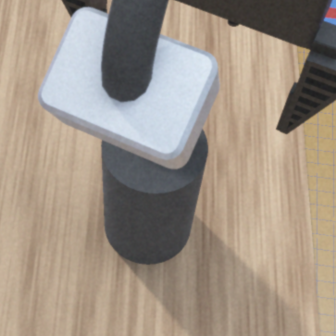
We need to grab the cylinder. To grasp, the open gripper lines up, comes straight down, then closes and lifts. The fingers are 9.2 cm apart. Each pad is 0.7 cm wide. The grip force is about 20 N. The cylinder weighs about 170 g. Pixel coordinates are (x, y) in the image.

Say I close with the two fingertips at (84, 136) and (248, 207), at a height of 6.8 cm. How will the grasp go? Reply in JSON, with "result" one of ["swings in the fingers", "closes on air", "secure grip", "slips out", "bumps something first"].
{"result": "secure grip"}
